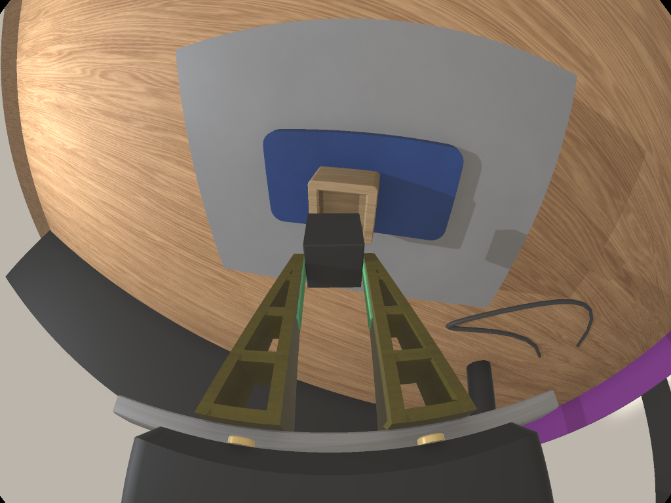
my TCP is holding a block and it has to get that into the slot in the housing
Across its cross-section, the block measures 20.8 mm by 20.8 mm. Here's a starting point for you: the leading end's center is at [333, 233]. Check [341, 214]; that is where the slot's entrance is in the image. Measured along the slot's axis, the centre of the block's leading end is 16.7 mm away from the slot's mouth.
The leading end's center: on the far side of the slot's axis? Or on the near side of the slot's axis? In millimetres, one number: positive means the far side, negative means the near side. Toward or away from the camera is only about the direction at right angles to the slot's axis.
0.1
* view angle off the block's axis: 34 deg
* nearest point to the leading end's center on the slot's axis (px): [334, 233]
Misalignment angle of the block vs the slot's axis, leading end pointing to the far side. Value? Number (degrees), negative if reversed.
5
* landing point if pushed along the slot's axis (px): [340, 214]
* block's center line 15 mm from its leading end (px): [333, 256]
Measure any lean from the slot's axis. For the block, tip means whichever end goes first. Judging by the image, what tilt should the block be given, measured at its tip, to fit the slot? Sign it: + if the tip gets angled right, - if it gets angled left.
11°
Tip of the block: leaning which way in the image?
Left
